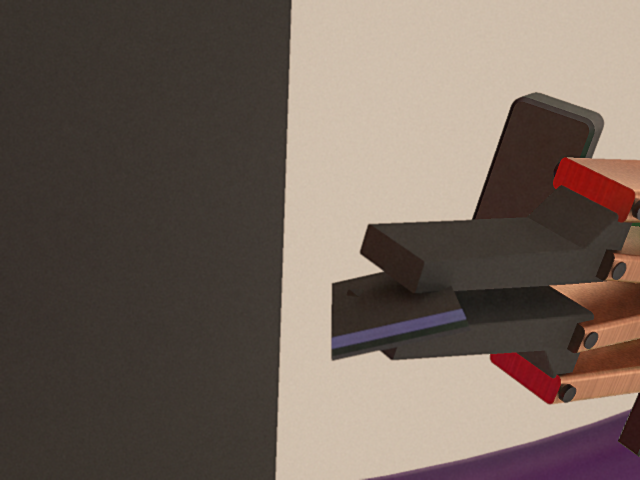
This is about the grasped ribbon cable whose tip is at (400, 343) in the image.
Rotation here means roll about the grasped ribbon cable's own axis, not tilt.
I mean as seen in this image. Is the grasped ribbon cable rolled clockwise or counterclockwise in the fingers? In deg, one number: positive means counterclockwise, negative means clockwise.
29
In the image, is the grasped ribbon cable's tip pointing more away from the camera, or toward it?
Toward
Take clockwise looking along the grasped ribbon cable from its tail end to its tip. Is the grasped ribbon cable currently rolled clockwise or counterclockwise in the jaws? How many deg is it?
Clockwise, 29°
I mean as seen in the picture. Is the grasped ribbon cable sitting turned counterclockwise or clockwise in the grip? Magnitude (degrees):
Counterclockwise, 29°
